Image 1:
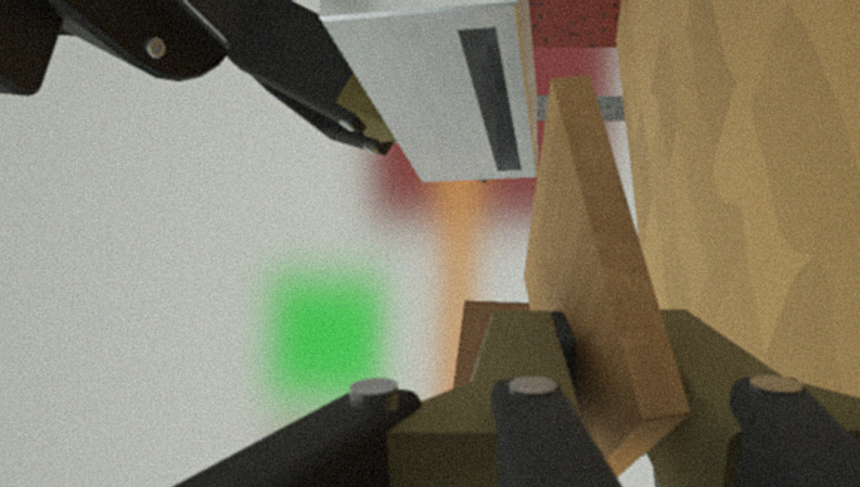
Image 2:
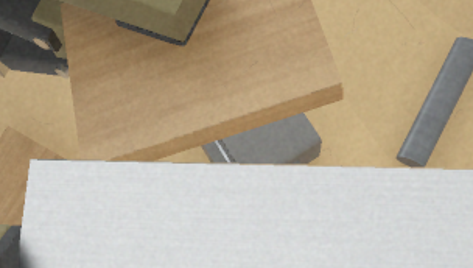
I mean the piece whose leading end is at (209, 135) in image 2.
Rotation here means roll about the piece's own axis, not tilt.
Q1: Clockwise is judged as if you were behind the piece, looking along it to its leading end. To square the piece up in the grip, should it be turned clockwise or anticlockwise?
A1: anticlockwise
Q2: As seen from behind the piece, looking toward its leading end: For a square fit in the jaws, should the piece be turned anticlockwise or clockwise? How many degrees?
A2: anticlockwise, 3 deg
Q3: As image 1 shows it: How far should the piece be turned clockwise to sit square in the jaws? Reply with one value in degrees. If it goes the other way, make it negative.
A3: -3
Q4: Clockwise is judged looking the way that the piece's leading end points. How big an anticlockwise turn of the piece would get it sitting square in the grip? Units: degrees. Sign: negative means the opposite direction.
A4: 3
